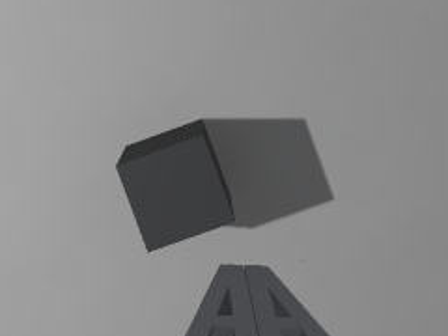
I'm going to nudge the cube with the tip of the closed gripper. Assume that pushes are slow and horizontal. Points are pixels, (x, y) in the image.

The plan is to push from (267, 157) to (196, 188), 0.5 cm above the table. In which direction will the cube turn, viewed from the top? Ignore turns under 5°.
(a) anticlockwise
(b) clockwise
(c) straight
b
